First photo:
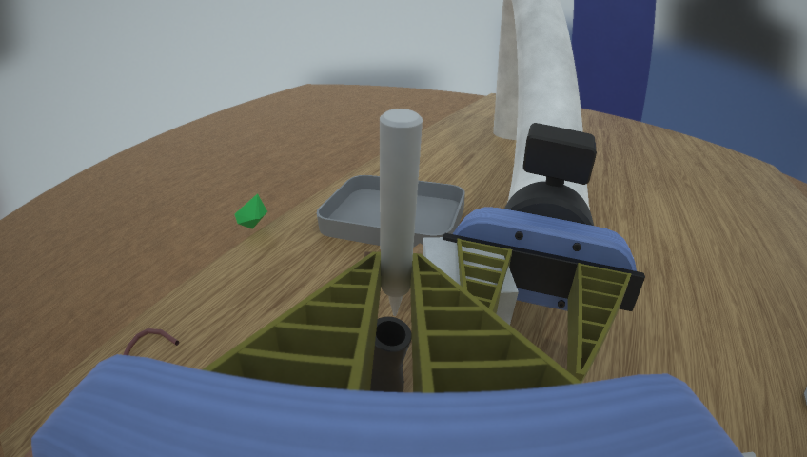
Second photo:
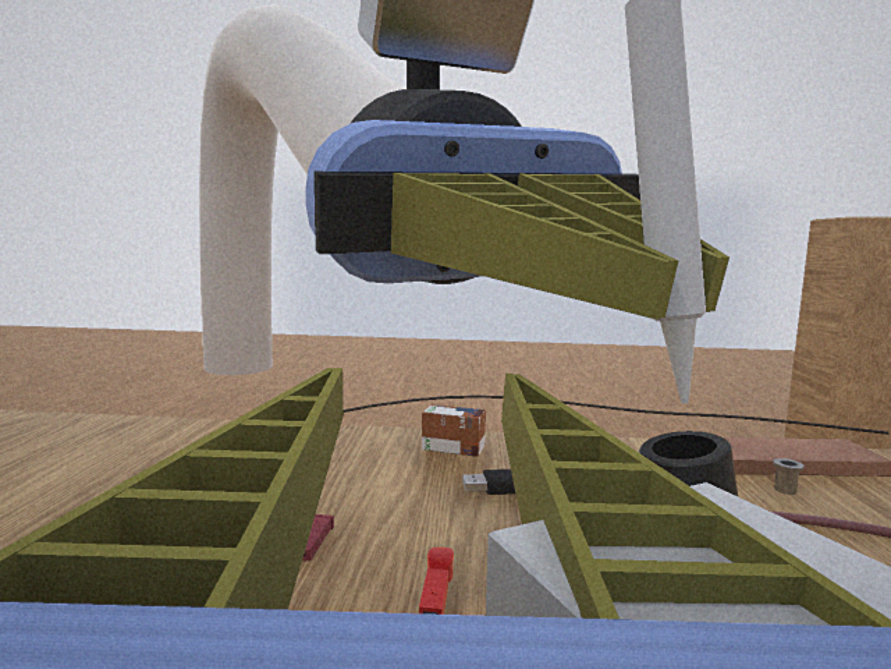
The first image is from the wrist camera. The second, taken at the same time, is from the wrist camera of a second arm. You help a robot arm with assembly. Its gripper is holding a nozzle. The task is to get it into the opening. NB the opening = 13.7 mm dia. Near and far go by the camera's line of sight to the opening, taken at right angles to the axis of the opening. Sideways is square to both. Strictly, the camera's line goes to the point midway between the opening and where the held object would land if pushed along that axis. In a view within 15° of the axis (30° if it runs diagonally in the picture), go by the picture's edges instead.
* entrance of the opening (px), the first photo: (390, 333)
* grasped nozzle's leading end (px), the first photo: (394, 314)
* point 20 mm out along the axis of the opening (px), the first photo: (398, 305)
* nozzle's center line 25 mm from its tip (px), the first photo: (395, 276)
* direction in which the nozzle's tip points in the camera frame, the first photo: [-0.03, 0.75, 0.66]
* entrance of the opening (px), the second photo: (683, 446)
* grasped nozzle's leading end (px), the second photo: (684, 403)
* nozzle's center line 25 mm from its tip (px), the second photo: (675, 290)
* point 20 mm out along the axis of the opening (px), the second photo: (670, 362)
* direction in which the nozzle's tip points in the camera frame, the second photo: [0.10, 0.99, 0.04]
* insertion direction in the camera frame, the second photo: [0.21, 0.97, 0.15]
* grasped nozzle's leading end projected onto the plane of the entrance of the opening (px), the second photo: (691, 449)
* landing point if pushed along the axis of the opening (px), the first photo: (390, 328)

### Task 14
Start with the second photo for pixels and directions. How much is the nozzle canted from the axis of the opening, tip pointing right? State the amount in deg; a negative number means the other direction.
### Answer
-4

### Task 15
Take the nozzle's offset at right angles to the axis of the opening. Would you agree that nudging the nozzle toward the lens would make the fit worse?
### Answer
Yes

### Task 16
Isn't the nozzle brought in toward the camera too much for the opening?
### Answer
Yes

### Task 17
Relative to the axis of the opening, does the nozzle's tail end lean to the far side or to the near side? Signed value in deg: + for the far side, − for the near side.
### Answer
8

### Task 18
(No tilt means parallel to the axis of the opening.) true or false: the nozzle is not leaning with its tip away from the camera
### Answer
true
